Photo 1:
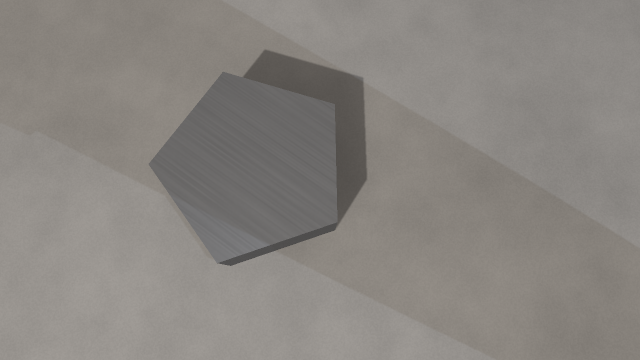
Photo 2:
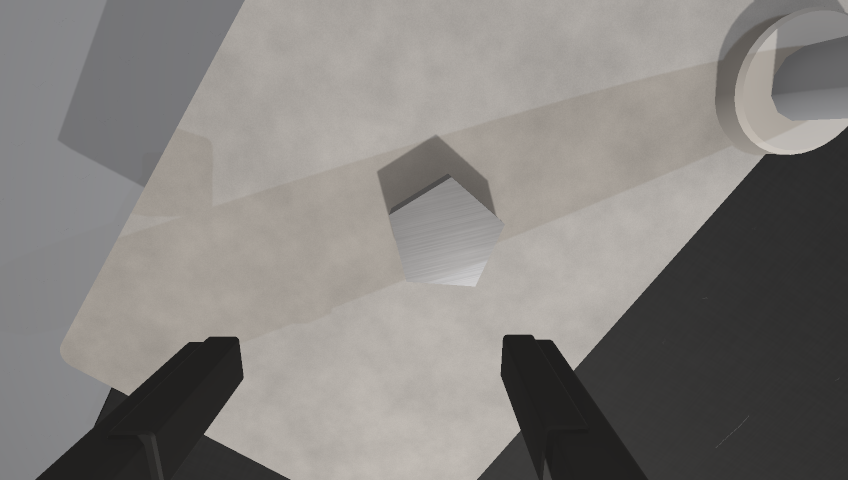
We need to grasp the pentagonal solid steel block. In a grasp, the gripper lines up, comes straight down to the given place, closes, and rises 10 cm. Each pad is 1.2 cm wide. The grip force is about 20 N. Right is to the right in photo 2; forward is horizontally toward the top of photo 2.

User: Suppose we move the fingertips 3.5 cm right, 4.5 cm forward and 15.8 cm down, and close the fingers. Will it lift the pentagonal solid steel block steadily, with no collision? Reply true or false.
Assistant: false
